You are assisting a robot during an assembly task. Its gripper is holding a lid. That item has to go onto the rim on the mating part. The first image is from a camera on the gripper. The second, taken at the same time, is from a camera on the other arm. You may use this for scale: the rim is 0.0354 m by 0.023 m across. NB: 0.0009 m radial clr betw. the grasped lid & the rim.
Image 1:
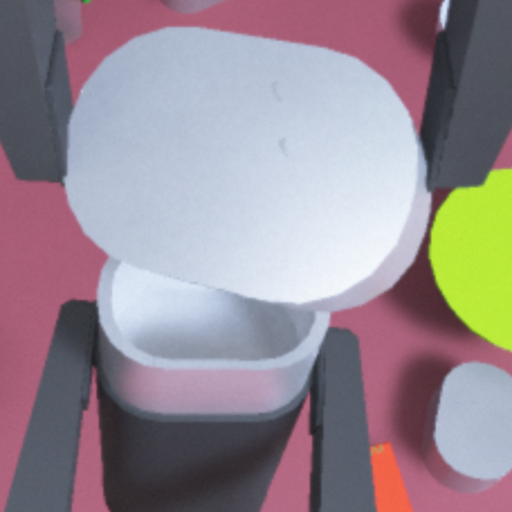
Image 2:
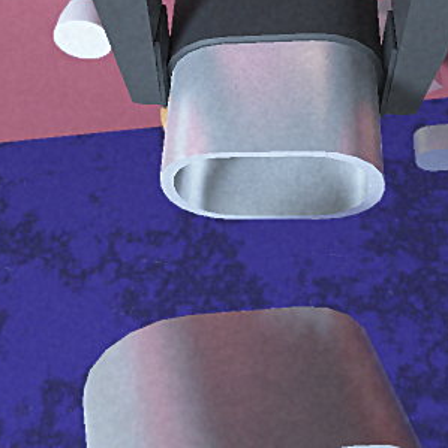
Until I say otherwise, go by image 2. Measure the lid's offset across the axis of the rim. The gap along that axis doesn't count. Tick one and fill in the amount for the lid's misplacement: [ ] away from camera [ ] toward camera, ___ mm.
Away from camera, 3.3 mm
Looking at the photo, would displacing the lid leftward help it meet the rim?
No
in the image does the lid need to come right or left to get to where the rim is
right
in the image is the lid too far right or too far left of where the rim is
too far left
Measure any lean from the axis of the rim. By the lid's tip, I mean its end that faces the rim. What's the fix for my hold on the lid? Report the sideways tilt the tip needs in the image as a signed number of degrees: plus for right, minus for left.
16.6°
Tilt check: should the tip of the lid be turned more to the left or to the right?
right
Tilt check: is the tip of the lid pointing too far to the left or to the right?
left
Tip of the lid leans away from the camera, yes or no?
Yes
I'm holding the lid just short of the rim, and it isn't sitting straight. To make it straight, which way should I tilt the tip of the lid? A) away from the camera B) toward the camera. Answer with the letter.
B
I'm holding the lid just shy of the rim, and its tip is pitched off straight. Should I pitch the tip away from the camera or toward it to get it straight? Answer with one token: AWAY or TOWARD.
TOWARD
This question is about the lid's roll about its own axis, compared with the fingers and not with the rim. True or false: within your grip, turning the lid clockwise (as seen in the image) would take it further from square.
True
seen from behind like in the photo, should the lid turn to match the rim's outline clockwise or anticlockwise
anticlockwise
